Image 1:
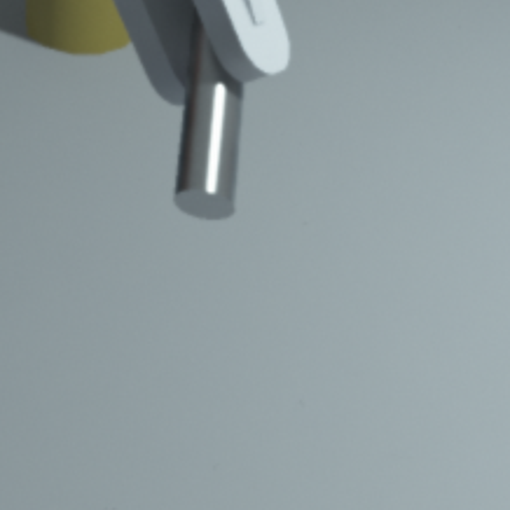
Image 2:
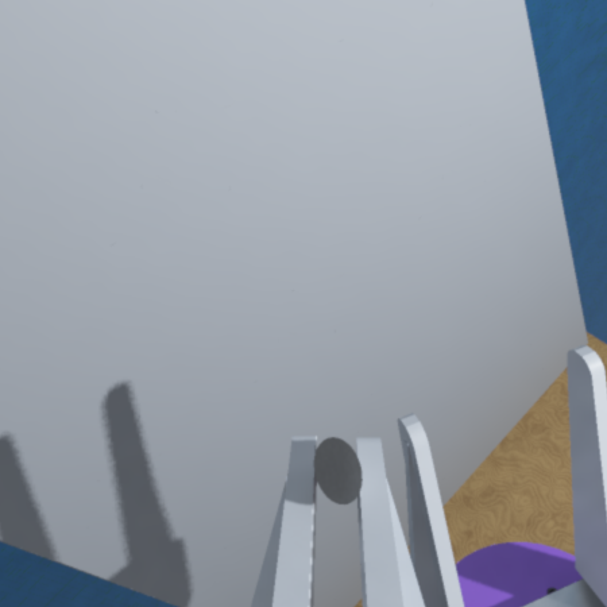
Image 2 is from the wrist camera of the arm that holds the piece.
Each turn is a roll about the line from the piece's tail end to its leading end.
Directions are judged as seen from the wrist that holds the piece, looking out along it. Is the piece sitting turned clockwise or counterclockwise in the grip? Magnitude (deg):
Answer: 18 deg counterclockwise

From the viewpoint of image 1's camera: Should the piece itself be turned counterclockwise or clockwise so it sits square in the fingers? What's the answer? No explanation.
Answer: Counterclockwise

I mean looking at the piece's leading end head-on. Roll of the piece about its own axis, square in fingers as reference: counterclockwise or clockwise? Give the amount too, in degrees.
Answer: 18 deg clockwise

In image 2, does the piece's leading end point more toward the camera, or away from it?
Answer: Away

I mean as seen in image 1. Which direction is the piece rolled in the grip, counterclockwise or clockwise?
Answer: Clockwise

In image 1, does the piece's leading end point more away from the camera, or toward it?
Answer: Toward
